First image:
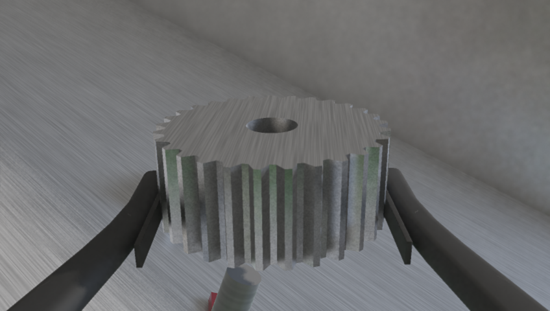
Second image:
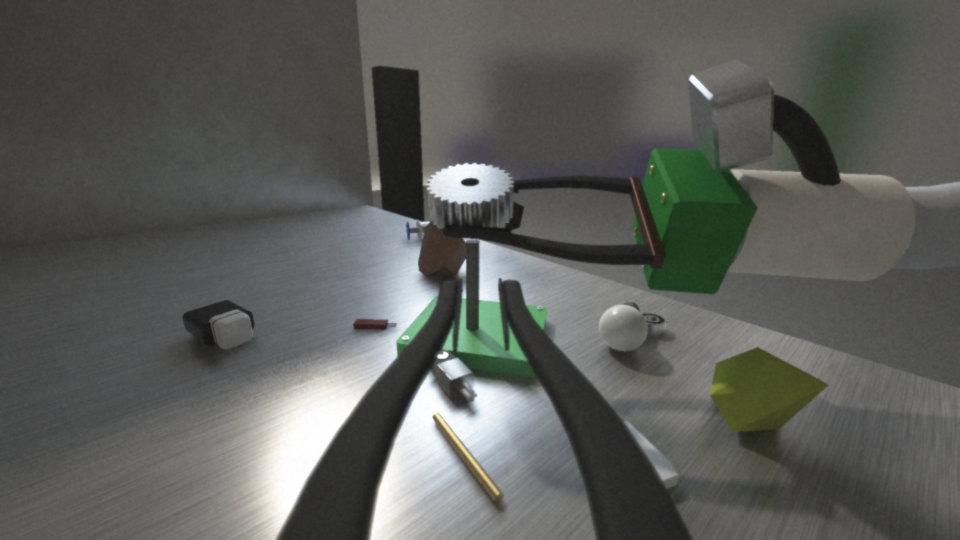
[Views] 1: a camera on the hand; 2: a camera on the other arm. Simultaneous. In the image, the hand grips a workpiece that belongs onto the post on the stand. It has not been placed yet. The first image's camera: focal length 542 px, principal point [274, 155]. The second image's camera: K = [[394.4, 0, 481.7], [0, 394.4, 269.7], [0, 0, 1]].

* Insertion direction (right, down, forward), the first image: [-0.33, 0.89, 0.32]
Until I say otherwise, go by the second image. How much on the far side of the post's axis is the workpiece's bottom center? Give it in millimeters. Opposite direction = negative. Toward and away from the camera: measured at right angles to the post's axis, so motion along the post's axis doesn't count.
1.4
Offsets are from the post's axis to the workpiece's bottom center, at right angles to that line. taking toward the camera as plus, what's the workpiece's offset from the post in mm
-1.4 mm
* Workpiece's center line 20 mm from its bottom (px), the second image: [470, 183]
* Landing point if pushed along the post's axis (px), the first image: [248, 273]
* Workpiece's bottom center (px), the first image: [273, 210]
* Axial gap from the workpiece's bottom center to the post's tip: 18.3 mm
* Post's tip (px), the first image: [244, 273]
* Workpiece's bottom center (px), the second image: [471, 212]
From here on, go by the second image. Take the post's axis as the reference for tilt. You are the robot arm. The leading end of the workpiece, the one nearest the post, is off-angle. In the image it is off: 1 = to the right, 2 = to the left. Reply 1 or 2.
1
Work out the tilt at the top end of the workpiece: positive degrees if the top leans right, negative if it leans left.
-2°
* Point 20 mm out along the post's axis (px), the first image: [270, 204]
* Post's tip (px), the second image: [472, 241]
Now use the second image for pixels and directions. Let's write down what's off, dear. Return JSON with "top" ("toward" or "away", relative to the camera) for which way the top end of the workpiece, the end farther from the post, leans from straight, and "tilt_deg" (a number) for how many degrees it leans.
{"top": "toward", "tilt_deg": 20}
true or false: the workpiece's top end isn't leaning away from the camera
true
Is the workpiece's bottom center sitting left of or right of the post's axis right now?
Left
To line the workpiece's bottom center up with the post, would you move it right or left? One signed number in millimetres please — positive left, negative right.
-0.8
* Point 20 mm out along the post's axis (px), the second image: [472, 210]
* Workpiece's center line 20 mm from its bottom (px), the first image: [272, 130]
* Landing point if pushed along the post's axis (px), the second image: [471, 240]
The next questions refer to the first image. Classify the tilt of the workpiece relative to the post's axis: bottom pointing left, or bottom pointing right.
Right
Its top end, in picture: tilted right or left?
left
